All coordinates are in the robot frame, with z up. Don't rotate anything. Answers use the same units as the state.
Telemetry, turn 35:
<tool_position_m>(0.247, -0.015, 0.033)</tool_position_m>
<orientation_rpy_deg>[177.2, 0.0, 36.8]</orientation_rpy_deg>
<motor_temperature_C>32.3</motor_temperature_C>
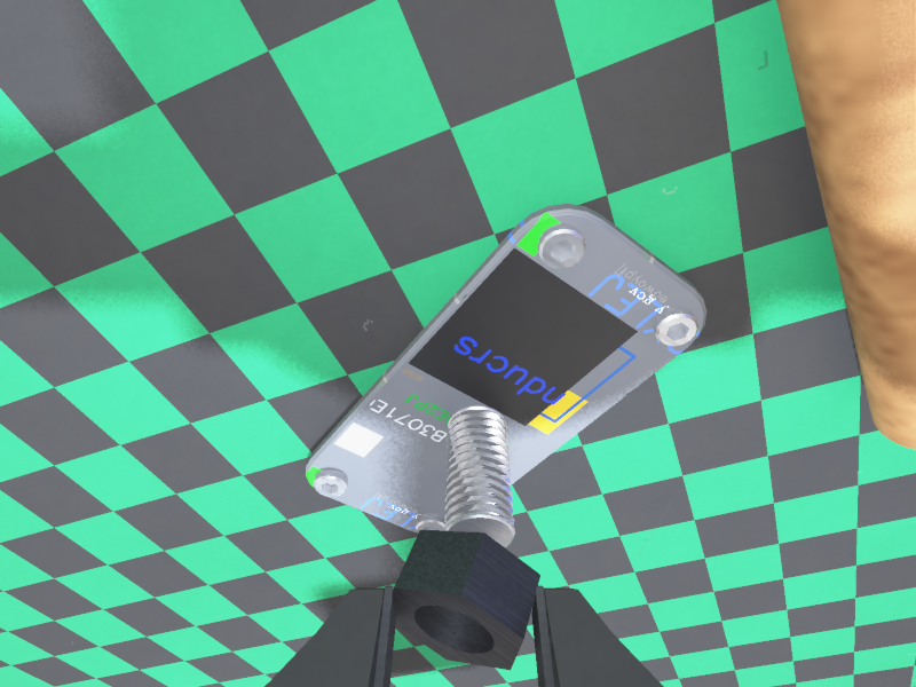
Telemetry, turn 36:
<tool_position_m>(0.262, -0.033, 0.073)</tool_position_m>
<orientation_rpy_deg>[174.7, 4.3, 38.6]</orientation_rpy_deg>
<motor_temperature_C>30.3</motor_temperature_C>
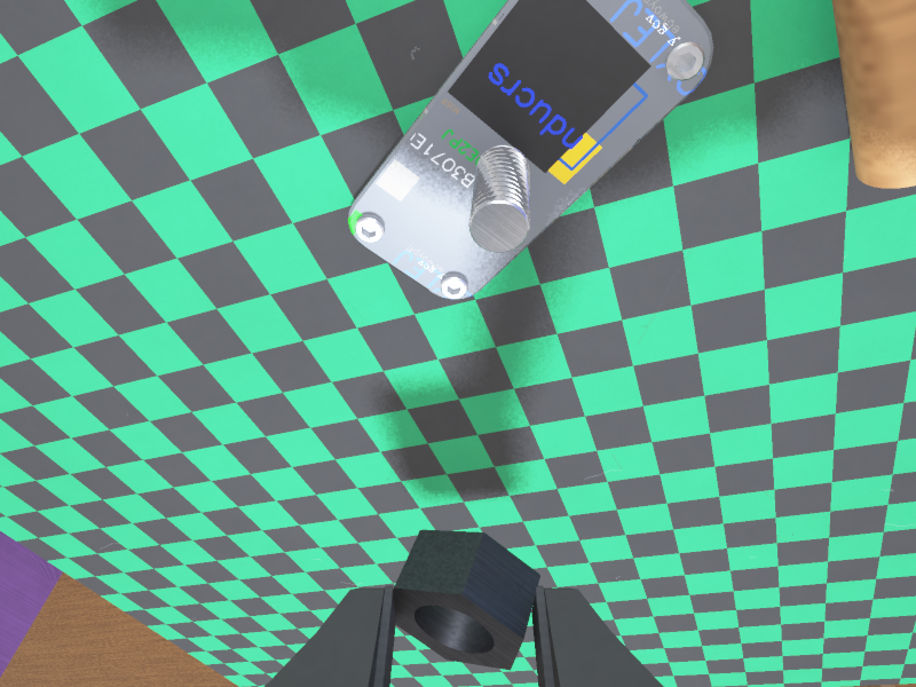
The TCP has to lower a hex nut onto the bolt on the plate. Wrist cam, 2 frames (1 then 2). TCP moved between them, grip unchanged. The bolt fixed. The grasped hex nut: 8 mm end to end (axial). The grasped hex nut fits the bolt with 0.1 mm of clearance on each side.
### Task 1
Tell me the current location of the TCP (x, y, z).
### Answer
(0.262, -0.033, 0.073)
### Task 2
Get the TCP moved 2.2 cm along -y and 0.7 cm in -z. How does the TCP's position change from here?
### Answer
(0.000, -0.022, -0.007)
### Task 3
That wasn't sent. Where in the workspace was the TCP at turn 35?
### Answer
(0.247, -0.015, 0.033)
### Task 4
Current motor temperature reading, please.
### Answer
30.3 C
